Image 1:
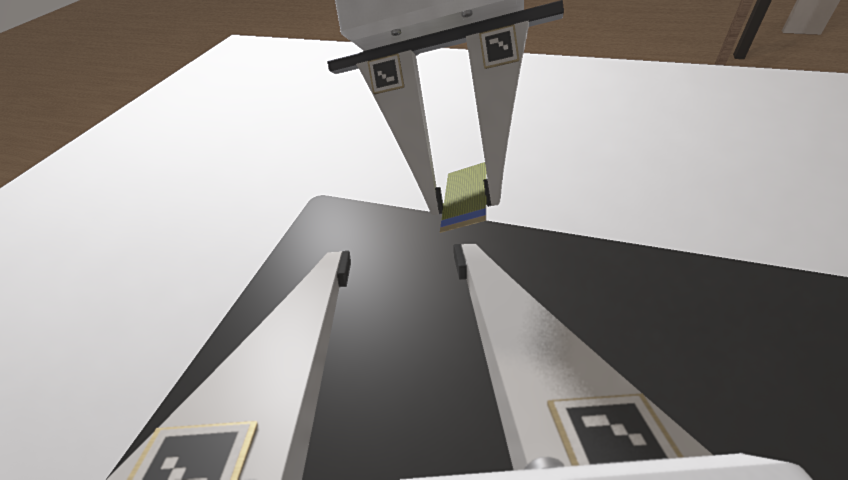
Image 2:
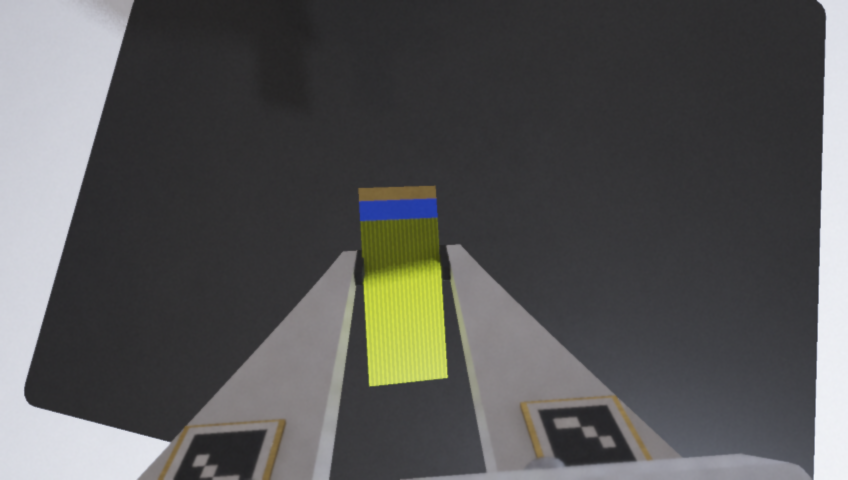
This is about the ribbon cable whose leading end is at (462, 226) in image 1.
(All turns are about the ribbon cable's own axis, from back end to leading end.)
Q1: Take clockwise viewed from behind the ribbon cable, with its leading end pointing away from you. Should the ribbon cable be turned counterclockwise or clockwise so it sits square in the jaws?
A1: counterclockwise
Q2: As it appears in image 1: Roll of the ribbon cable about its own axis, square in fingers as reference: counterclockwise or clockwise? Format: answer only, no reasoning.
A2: counterclockwise
